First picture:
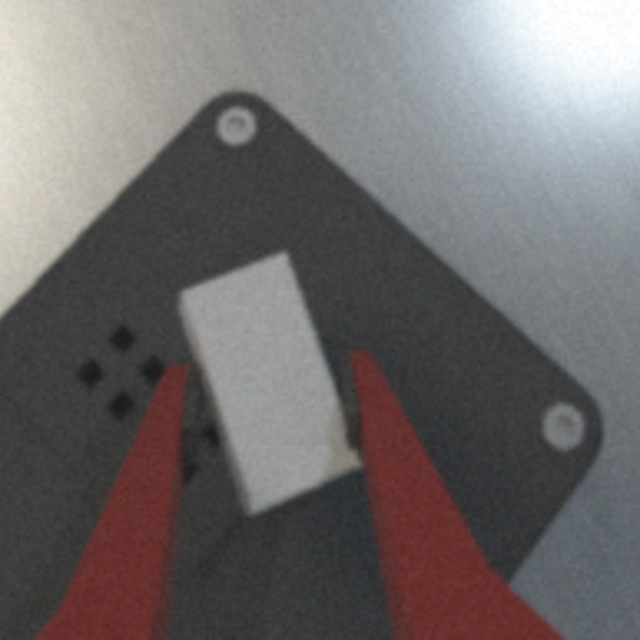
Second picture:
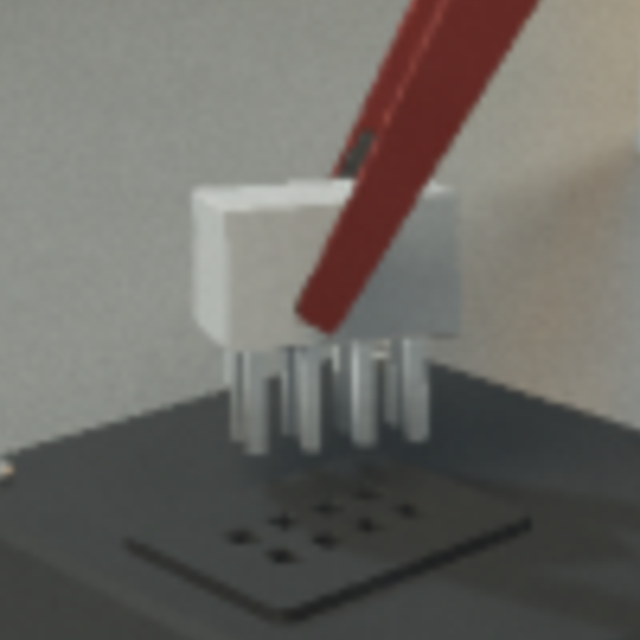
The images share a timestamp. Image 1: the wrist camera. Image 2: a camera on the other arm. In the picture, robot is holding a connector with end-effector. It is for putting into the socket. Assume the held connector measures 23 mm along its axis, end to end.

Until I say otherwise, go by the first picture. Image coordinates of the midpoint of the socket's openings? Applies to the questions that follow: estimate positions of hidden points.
(153, 403)

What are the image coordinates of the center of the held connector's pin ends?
(253, 394)

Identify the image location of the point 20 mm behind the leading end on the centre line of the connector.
(268, 379)

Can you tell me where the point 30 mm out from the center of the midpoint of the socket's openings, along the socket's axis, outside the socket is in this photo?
(125, 396)

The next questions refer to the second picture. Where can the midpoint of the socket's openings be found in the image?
(328, 522)

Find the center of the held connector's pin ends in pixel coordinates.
(328, 438)

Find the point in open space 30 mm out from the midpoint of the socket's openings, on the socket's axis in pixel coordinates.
(334, 186)

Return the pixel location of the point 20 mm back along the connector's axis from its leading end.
(323, 223)

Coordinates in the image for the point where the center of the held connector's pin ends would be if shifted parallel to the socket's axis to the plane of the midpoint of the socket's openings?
(327, 472)

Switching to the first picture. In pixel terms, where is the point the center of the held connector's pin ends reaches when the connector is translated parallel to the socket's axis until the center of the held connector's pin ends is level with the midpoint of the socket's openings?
(253, 395)

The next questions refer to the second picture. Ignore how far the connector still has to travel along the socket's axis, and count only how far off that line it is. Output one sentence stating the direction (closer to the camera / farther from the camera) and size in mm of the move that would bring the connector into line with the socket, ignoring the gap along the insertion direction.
Move it 12 mm closer to the camera.

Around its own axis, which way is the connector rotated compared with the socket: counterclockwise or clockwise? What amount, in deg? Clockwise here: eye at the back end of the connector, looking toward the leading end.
clockwise, 27 degrees

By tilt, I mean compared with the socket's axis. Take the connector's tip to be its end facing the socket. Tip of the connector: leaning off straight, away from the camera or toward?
Toward

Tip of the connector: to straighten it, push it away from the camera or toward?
Away

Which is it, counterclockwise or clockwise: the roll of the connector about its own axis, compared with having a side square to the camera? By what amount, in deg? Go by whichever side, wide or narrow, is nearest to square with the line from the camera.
counterclockwise, 18 degrees

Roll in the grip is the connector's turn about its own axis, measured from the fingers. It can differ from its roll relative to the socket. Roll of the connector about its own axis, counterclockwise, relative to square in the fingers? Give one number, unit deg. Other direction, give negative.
18
